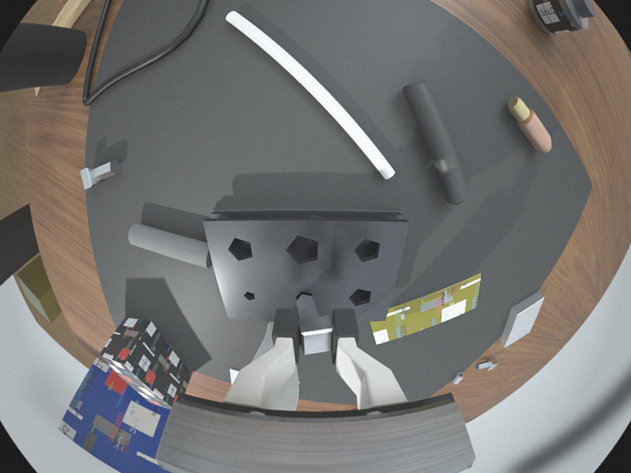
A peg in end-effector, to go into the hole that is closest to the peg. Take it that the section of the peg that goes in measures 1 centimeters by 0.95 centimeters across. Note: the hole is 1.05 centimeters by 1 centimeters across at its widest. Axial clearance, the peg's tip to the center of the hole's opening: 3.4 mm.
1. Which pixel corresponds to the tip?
(304, 301)
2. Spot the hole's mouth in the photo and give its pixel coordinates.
(304, 298)
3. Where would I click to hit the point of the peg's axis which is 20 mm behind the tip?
(311, 321)
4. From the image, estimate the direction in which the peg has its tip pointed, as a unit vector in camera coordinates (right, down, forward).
[-0.20, -0.29, 0.93]
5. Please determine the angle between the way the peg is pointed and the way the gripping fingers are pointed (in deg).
15
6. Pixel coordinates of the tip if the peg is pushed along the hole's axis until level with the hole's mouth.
(305, 297)
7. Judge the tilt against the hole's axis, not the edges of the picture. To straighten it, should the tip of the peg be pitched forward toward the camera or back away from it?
The tip should be pitched forward toward the camera.
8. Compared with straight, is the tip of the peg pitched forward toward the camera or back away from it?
The tip is pitched back away from the camera.
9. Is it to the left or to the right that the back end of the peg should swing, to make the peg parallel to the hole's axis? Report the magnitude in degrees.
11° left
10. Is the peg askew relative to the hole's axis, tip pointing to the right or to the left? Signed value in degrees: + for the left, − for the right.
11
